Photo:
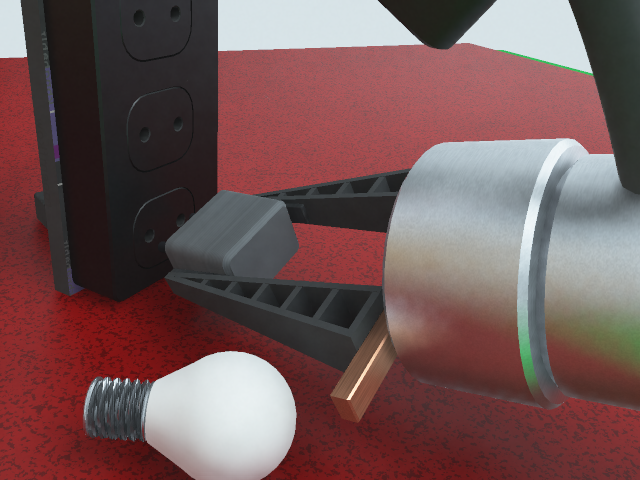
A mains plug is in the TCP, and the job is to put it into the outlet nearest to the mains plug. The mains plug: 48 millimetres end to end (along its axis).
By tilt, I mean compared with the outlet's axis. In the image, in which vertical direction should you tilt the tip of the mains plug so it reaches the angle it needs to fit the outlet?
Up
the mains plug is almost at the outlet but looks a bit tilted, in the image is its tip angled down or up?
its tip is angled down.
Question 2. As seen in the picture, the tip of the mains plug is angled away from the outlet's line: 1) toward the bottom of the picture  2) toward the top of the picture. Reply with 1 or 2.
1
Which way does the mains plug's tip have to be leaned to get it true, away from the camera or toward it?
Toward
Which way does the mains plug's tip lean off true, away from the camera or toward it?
Away
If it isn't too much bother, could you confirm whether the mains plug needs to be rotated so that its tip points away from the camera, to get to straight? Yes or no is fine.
No
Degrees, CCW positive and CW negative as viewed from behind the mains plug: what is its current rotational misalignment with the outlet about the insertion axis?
20°
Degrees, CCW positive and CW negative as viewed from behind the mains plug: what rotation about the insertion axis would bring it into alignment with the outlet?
-20°
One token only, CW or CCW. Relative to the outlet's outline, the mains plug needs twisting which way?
CW
